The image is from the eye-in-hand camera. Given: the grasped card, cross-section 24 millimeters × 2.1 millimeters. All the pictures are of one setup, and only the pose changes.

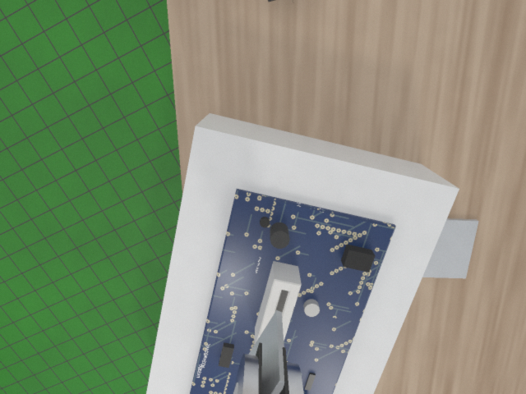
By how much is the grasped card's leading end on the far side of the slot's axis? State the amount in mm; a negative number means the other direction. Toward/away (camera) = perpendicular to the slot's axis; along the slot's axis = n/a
1.7

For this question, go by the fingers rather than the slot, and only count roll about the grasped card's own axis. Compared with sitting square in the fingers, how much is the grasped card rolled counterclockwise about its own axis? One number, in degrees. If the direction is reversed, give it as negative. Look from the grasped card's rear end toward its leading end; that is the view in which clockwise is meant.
-14

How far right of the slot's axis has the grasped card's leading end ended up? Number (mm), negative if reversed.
-5.2

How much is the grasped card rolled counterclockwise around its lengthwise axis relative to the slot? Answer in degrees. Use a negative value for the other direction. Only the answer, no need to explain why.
-14

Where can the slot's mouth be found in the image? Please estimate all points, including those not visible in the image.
(276, 319)

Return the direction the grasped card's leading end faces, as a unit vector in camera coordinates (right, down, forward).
[0.00, -0.32, 0.95]

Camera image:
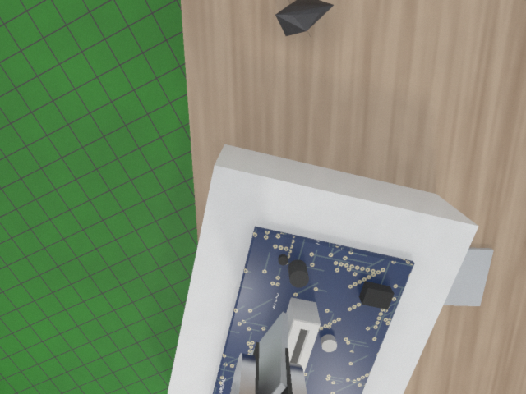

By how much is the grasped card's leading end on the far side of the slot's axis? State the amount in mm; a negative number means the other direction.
-11.9

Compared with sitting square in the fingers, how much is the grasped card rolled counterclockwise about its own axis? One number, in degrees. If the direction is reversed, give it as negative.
-19

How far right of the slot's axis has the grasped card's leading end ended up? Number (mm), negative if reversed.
-9.9

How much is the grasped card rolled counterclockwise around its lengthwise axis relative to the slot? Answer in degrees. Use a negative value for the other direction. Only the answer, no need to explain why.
-19

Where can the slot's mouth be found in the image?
(295, 357)

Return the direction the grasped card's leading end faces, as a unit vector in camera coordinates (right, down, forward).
[0.06, -0.32, 0.94]

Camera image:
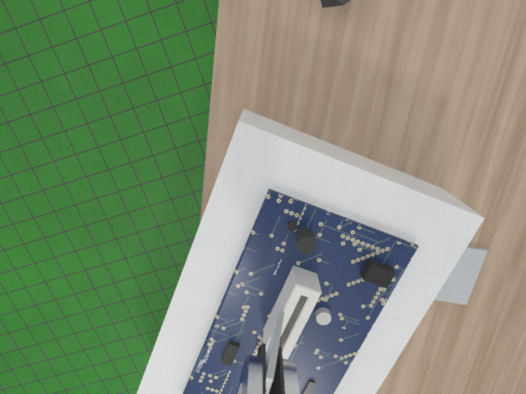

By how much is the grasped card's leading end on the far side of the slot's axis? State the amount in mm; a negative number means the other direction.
0.8

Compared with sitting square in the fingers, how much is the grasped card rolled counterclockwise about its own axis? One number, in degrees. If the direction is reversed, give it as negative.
0

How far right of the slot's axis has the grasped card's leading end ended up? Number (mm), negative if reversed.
-7.0

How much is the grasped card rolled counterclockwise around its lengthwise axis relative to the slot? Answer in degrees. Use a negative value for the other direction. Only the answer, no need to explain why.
8

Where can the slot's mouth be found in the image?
(291, 323)

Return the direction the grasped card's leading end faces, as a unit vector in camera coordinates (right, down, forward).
[0.14, -0.28, 0.95]

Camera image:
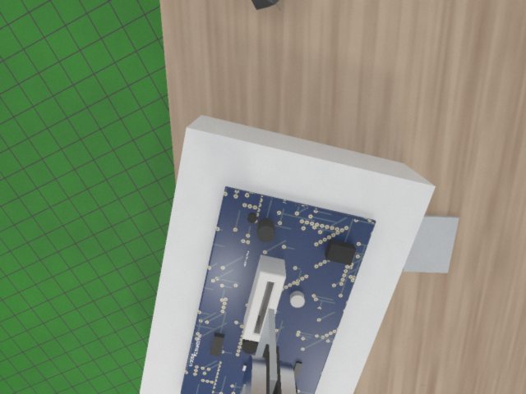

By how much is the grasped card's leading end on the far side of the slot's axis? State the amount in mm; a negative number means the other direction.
0.0

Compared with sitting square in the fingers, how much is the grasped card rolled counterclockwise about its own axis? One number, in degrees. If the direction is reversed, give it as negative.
0

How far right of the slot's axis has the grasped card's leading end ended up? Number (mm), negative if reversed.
0.0

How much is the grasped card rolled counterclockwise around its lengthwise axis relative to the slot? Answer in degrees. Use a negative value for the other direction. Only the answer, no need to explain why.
0

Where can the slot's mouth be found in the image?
(263, 309)

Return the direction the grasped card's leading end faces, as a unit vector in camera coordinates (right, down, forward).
[0.00, -0.32, 0.95]

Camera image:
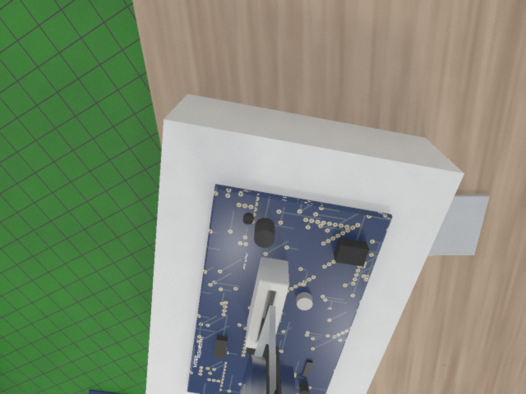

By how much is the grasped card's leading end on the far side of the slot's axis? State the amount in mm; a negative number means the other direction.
3.4

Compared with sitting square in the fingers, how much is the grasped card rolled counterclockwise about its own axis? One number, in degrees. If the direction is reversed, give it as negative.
0

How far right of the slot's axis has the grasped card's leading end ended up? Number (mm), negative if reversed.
-0.4

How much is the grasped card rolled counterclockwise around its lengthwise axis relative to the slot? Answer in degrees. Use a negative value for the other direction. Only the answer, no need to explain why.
-3

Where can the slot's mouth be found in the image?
(266, 318)

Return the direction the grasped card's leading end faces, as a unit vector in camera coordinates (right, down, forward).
[0.02, -0.44, 0.90]

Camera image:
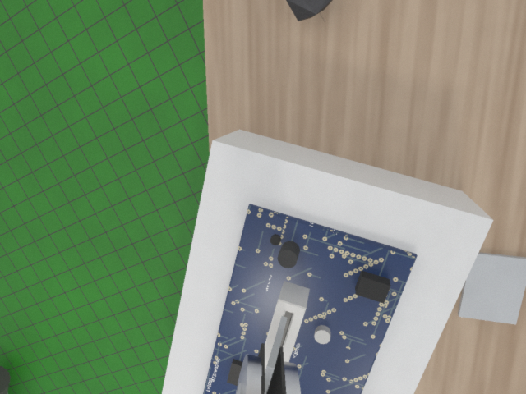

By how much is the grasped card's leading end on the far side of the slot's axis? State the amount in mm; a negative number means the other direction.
1.5

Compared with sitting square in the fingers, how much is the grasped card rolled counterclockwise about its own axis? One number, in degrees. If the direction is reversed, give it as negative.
-2

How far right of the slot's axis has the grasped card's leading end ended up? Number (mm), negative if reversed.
-1.2

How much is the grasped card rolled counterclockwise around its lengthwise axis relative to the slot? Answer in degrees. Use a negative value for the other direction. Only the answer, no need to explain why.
0

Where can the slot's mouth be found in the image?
(280, 341)

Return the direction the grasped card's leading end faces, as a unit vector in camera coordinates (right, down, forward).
[0.17, -0.13, 0.98]

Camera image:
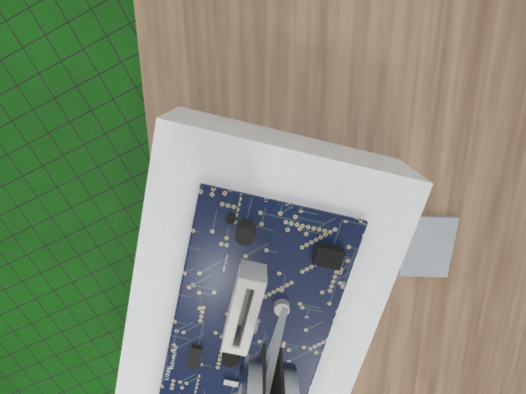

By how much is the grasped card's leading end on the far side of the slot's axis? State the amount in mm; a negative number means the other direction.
2.5

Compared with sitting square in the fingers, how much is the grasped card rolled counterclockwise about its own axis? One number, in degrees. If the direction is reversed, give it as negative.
1

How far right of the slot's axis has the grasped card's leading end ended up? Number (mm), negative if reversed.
12.2

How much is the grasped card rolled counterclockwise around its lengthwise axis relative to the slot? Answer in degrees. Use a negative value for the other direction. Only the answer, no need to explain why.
0

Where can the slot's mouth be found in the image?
(243, 319)

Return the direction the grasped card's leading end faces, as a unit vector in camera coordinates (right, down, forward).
[0.21, -0.46, 0.86]

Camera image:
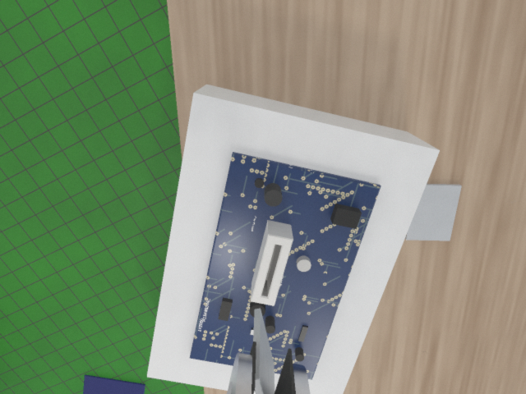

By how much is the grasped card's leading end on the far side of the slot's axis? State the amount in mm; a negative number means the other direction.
11.3

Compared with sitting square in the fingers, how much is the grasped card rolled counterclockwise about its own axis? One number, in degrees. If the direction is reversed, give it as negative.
25

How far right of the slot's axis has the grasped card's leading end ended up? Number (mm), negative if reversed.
-3.2

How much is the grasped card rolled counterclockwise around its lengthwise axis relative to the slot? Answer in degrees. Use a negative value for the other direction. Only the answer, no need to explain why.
25

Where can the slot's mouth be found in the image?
(271, 271)

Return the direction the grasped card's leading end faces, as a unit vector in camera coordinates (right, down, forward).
[0.00, -0.32, 0.95]
